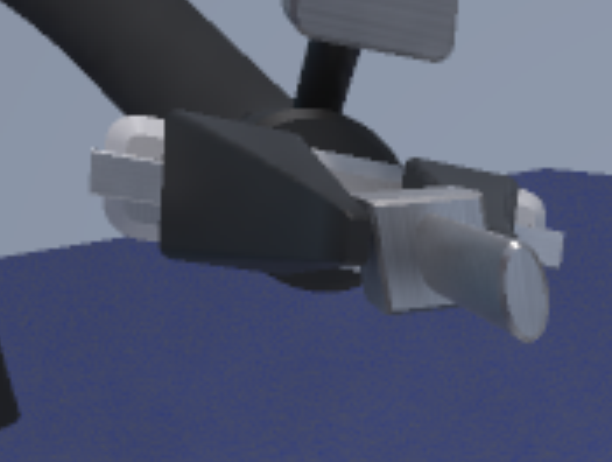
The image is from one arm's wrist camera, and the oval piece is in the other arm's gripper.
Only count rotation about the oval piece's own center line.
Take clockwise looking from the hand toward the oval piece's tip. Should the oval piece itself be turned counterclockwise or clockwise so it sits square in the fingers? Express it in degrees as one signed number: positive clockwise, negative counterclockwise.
-14.8

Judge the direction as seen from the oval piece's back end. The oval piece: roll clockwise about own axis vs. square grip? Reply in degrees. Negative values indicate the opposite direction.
14.8

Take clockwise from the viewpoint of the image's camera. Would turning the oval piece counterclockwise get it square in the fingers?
no

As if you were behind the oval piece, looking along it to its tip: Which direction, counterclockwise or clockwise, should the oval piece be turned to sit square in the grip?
counterclockwise
